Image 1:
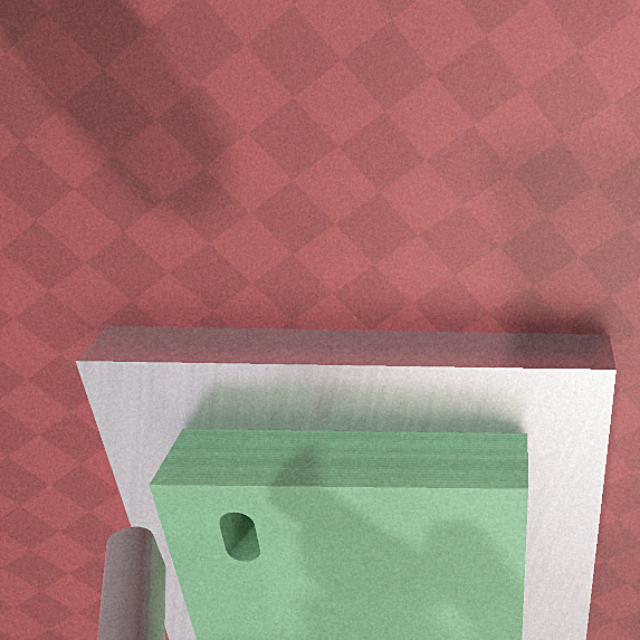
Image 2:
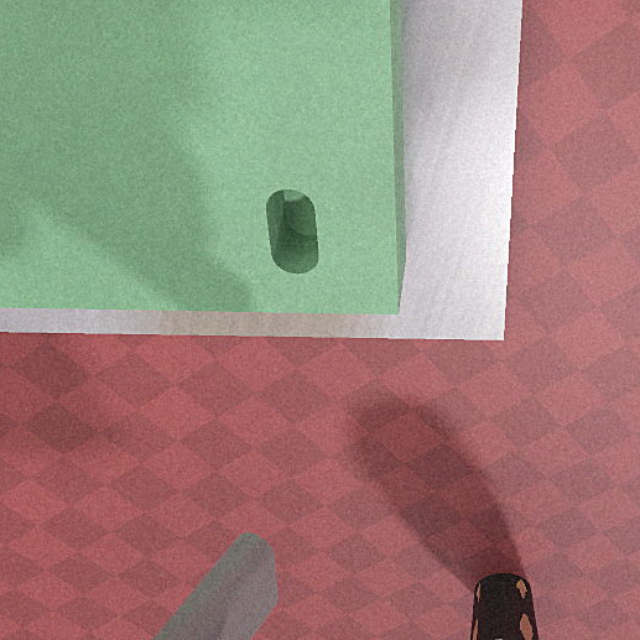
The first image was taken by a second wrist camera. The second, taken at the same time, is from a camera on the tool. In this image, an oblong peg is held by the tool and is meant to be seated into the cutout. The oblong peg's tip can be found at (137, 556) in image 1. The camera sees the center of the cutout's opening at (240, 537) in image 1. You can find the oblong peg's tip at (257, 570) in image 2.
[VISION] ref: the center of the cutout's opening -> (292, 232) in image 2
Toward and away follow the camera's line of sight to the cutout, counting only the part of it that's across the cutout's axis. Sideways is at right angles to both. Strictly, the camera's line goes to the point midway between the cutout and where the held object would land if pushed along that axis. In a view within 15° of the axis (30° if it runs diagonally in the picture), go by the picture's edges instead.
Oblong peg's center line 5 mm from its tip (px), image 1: (135, 594)
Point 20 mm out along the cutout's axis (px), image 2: (251, 340)
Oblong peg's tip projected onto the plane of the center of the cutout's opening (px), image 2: (302, 403)
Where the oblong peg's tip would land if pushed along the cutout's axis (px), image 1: (218, 410)
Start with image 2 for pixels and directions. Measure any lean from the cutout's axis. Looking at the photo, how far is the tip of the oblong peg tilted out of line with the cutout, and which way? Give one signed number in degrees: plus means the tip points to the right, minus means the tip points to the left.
22°
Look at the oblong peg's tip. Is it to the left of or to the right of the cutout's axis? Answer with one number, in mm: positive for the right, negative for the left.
8
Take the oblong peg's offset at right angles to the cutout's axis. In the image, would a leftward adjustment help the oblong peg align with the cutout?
Yes
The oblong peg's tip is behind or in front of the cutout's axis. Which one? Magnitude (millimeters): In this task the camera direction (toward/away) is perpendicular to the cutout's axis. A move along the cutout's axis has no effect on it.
27 mm behind
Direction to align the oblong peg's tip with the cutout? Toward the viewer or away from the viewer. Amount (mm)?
27 mm toward
